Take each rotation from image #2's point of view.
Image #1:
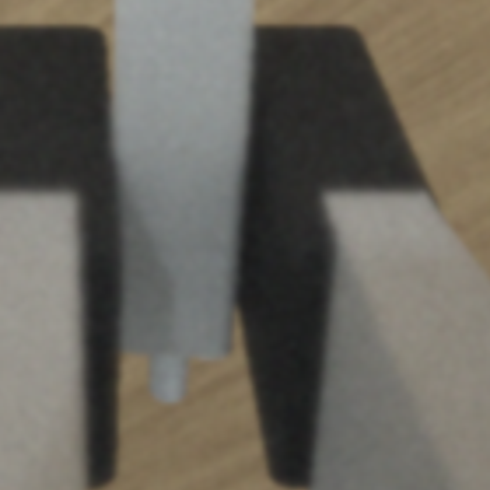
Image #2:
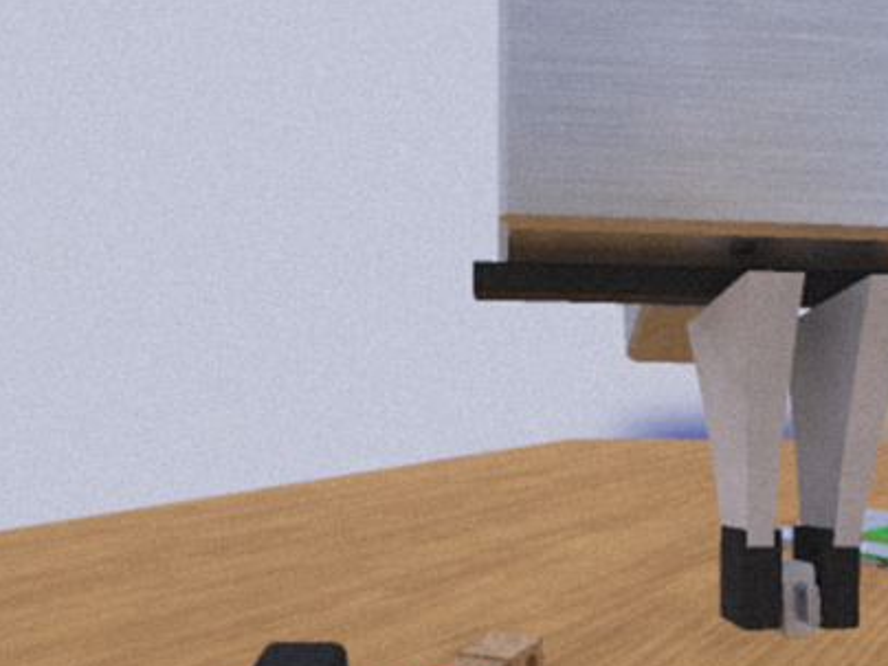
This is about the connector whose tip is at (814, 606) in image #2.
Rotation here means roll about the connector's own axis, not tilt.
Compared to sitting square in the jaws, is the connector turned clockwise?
No
